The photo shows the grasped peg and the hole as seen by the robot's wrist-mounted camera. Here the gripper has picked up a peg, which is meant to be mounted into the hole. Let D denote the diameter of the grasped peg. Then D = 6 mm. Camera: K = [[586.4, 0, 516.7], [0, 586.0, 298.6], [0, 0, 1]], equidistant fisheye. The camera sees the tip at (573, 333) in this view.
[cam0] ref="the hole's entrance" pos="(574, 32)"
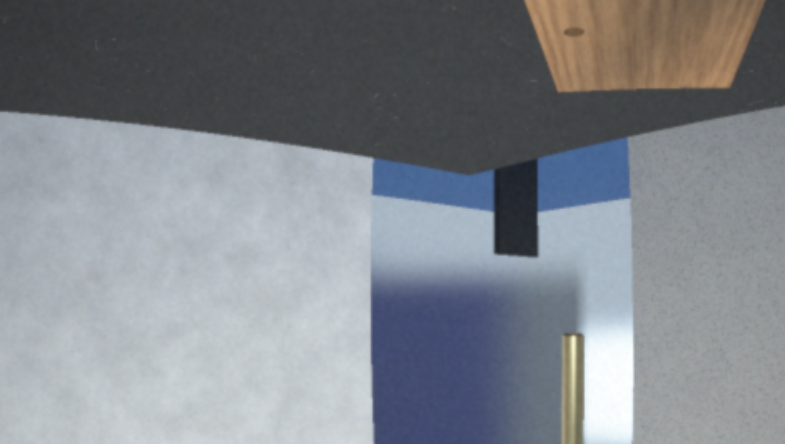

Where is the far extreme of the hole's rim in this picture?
(574, 36)

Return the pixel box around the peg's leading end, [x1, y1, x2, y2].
[564, 332, 581, 333]

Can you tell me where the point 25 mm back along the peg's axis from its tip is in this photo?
(573, 424)

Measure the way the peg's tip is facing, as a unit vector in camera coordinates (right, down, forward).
[0.00, -1.00, 0.02]

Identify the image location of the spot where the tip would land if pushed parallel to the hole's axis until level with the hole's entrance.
(566, 29)

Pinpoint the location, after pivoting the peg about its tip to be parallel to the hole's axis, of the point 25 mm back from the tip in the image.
(573, 424)

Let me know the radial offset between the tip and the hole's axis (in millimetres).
2.7 mm
